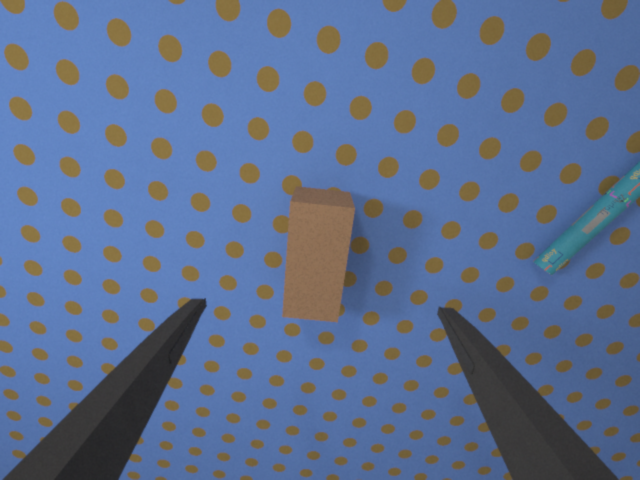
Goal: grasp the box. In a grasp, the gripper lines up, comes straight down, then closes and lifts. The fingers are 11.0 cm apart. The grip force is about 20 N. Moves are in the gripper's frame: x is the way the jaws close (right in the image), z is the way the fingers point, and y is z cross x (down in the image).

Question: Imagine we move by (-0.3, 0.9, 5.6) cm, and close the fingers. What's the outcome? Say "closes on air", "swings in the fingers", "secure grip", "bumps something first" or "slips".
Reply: closes on air

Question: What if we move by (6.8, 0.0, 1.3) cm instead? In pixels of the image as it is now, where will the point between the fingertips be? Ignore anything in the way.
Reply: (454, 296)

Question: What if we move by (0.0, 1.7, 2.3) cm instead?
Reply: (321, 307)

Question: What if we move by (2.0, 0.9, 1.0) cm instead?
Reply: (359, 311)

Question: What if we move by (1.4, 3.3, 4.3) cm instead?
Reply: (342, 311)
